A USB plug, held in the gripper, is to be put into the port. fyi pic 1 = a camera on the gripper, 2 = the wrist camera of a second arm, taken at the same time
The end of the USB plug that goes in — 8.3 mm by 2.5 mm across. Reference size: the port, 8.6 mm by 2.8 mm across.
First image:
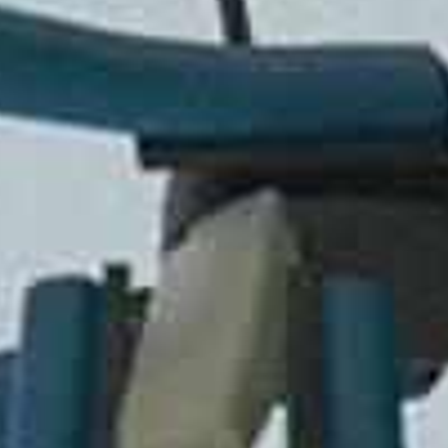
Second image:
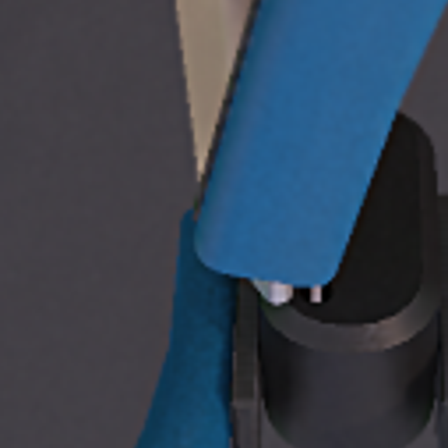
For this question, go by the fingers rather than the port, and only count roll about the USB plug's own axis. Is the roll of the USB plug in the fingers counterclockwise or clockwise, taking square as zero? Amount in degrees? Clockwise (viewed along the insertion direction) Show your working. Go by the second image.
Across its tip, its midline runs from [246, 274] to [273, 260]
Square in the fingers, that would run from [244, 267] to [275, 267]
So it's rolled about 31° counterclockwise
=> Counterclockwise, 31°
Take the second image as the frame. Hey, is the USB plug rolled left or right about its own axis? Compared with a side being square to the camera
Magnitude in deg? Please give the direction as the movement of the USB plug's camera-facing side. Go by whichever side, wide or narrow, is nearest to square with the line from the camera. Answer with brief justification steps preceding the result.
Across its tip, its midline runs from [246, 274] to [273, 260]
Square to the camera, that would run from [244, 268] to [275, 265]
So it's rolled about 25° right
=> Right, 25°
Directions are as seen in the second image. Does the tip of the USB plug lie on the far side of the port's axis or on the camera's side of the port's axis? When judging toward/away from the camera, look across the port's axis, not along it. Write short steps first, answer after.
The second image: tip at [259, 267], port at [317, 264]
The first image: tip at [237, 220], port at [259, 263]
Let g be the gap along the axis, d the offset away from the second image's camera, and s the offset to the right in the second image
s ≈ -4.6 mm
In the second image it looks -0.1 mm out along the axis: 0.67 g + 0.75 d + 0.02 s = -0.1
In the first image it looks -1.6 mm across the axis (right is positive): 1.0 d = -1.6
Solving: g = 1.8 mm, d = -1.6 mm
=> Camera's side
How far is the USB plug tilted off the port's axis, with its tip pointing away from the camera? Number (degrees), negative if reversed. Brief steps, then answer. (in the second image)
If it were straight, the USB plug would be seen about 42° from end-on
It's seen about 37° from end-on
Its rear end leans 42 - 37 = 5° towards the camera, so its tip points away from the camera
=> 5
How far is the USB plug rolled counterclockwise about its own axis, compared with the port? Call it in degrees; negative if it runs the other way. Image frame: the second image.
31
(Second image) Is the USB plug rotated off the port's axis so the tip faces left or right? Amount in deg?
Right, 2°
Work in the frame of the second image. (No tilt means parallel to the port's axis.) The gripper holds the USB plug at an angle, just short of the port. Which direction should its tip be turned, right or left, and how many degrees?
Left, 2 degrees
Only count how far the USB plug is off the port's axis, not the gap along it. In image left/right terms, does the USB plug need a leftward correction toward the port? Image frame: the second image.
No
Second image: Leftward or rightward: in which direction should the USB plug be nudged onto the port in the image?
Rightward
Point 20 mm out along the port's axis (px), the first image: [262, 386]
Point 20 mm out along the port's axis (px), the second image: [313, 81]
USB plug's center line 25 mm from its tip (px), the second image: [237, 51]
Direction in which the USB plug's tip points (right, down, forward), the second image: [0.02, 0.58, 0.81]
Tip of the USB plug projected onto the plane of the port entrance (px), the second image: [260, 281]
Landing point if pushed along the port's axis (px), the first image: [236, 211]
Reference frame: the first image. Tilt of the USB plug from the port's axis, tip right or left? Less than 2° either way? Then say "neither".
Right
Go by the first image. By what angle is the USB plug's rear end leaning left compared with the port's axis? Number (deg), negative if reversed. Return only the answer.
5
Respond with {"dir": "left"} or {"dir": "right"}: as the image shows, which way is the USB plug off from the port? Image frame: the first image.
{"dir": "left"}
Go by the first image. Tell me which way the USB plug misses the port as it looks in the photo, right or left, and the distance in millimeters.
Left, 1.6 millimeters
